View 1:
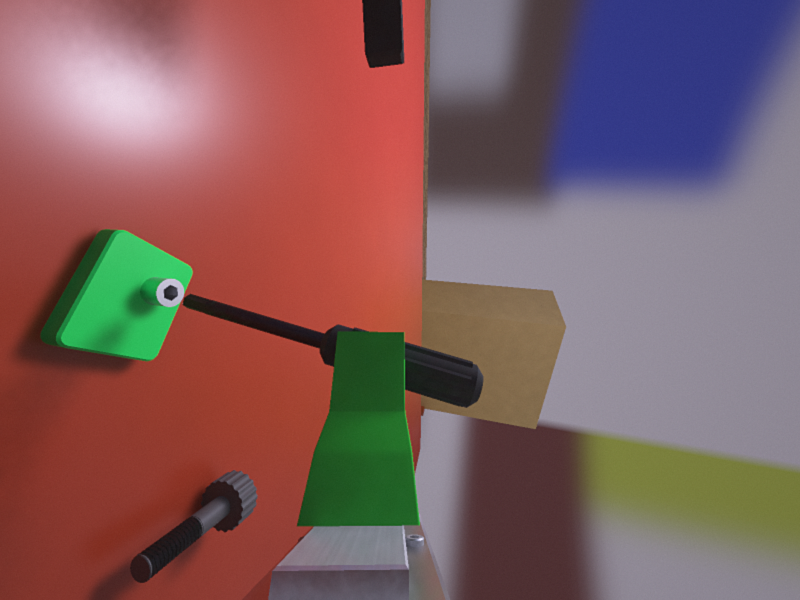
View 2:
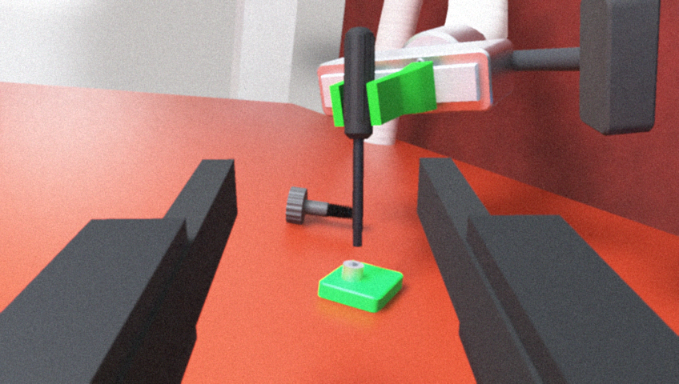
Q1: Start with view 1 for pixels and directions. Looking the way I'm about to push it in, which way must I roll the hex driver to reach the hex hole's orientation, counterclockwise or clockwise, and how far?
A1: Counterclockwise, 7°.

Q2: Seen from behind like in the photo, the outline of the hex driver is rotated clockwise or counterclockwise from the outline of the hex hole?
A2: clockwise

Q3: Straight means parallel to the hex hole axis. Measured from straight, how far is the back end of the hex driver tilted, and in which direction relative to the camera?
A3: 8°, away from the camera

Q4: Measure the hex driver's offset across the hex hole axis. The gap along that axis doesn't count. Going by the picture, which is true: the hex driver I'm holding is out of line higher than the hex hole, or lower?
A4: lower

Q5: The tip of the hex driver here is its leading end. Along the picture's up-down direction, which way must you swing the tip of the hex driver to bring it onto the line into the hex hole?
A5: Downward

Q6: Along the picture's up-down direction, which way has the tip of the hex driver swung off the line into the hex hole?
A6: Upward

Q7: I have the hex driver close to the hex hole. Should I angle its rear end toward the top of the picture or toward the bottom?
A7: Top
